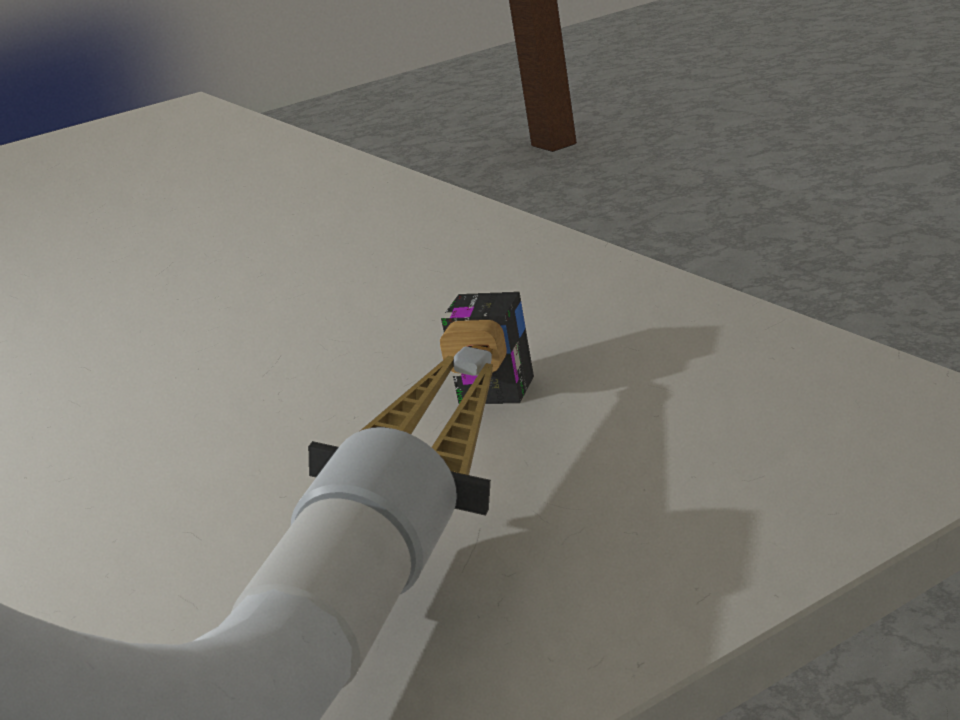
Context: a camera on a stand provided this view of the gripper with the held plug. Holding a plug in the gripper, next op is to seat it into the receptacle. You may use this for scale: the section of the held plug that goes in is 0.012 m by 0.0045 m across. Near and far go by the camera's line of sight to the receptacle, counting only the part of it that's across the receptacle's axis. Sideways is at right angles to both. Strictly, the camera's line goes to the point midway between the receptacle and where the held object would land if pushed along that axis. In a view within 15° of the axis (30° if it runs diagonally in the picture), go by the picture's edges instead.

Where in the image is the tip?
[482, 350]
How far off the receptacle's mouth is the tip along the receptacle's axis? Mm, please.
1 mm
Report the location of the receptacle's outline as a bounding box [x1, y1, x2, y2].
[467, 345, 489, 353]
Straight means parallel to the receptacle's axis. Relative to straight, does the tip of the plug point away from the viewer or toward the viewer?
away
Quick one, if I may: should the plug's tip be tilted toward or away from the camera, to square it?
Toward
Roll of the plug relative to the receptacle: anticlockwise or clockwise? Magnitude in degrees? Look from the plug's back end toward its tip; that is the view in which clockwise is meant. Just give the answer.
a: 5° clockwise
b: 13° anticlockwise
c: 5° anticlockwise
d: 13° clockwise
d
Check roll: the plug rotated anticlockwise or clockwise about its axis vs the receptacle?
clockwise
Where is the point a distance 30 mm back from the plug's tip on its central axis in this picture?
[466, 366]
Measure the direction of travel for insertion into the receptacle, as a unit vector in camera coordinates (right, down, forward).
[0.28, -0.46, 0.84]
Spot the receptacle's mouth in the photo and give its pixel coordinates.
[478, 349]
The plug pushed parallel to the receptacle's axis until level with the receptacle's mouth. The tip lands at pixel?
[483, 349]
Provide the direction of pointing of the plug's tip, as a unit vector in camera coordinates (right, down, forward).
[0.31, -0.32, 0.90]
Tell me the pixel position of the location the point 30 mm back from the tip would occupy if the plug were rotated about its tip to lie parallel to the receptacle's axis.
[467, 374]
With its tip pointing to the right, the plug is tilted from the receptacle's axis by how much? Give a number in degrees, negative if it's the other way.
+5
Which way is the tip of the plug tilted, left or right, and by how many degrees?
Right, 5 degrees
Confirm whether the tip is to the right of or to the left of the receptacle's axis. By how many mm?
right, 2 mm
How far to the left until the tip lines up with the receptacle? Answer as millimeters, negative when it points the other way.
+2
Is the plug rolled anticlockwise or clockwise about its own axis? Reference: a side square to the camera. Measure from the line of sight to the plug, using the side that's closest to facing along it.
anticlockwise
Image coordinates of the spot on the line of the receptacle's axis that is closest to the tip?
[478, 350]
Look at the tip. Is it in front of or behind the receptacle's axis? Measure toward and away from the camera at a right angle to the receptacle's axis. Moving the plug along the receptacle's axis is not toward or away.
in front
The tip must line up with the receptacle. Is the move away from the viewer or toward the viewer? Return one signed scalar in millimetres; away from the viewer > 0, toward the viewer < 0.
+2
